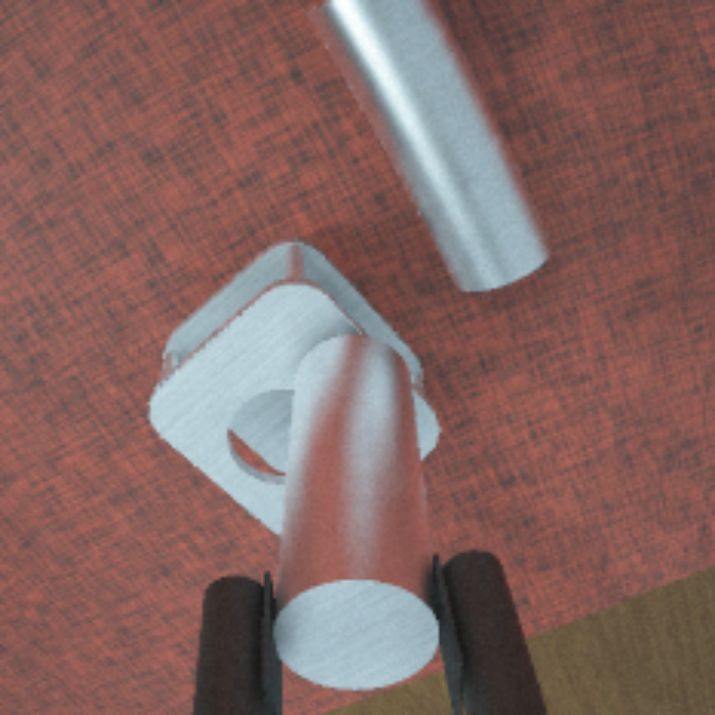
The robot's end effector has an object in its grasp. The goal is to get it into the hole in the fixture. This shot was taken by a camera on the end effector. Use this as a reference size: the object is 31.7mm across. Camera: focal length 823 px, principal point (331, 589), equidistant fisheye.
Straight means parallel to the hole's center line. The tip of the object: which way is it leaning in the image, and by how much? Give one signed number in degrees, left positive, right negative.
-3.8°

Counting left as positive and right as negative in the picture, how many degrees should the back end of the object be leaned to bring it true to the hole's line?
-3.8°

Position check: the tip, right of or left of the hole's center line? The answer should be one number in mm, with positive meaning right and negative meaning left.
+20.6

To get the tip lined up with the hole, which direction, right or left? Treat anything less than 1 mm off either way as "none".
left

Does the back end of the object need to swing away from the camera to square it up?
No

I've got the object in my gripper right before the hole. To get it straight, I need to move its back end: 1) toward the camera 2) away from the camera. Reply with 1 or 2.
1

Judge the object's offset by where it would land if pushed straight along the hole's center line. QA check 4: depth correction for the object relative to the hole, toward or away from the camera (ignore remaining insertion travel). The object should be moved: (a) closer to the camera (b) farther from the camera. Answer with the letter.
b

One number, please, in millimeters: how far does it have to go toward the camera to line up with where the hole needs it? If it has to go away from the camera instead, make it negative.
-17.2 mm
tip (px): (353, 385)
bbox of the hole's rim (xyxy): [227, 389, 338, 484]
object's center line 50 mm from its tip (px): (354, 501)
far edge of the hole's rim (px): (287, 484)
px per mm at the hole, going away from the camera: 3.0
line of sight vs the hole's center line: 30.6 deg
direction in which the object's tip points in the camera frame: [0.01, -0.71, 0.70]
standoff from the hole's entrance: 3.3 mm
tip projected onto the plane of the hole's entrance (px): (352, 380)
